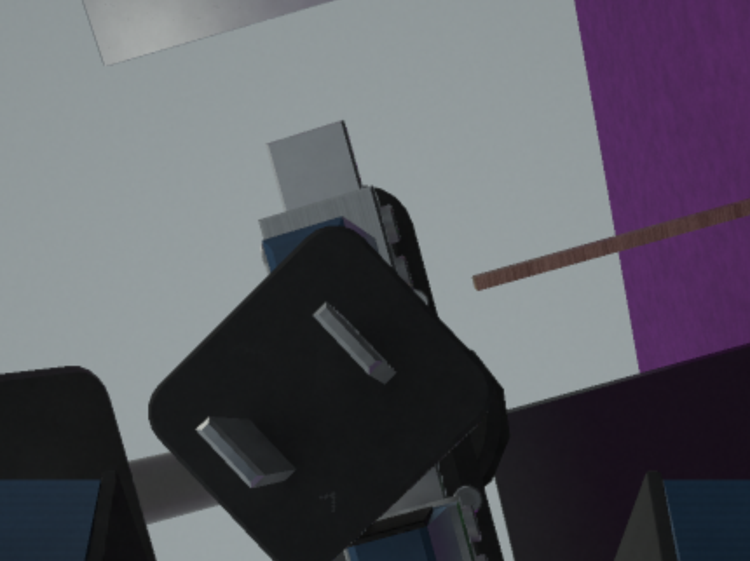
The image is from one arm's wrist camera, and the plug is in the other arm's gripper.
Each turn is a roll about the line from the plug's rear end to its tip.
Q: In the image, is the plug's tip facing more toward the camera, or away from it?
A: toward

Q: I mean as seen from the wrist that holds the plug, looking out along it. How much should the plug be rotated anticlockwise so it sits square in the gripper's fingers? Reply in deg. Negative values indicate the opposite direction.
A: 28

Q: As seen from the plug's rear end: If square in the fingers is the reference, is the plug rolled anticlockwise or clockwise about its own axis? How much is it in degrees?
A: 28 deg clockwise

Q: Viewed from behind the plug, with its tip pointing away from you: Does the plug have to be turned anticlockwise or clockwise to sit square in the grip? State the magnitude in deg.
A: 28 deg anticlockwise

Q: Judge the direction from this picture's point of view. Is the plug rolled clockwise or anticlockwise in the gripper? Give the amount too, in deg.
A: 28 deg anticlockwise
